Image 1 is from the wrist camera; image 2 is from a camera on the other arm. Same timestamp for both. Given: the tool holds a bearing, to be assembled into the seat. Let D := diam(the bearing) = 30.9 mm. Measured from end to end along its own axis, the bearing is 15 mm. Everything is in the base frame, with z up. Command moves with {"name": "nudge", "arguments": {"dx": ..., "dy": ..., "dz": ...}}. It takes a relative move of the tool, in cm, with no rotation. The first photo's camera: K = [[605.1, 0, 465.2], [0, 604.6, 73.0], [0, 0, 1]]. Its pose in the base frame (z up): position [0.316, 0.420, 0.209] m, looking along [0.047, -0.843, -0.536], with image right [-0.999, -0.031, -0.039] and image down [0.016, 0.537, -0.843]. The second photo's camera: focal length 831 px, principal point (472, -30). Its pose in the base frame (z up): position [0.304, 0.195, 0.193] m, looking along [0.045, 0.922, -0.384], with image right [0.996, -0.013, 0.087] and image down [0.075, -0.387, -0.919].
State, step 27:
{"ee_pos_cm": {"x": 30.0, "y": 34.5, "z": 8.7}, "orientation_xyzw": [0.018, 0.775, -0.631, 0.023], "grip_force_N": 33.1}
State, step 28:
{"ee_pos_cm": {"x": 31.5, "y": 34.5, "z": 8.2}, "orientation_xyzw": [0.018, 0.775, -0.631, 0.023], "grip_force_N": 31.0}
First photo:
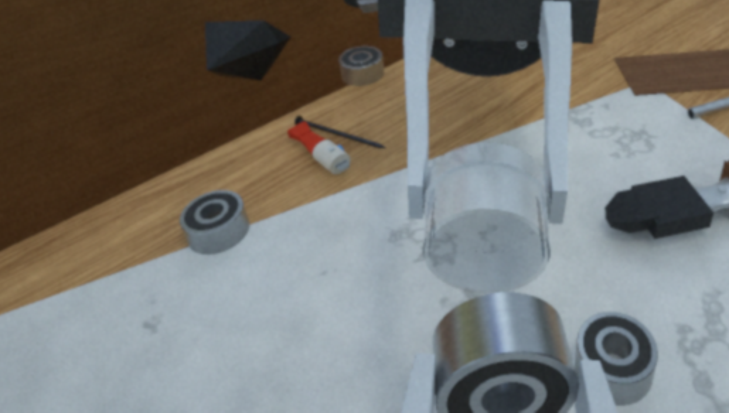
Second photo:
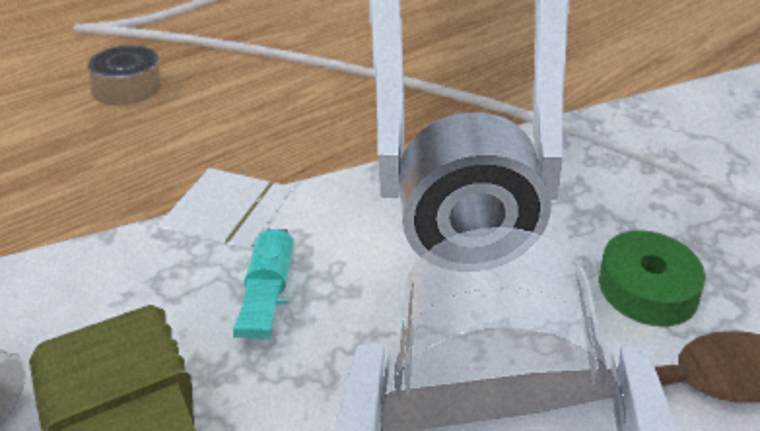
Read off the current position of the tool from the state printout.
{"x": 31.5, "y": 34.5, "z": 8.2}
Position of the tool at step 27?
{"x": 30.0, "y": 34.5, "z": 8.7}
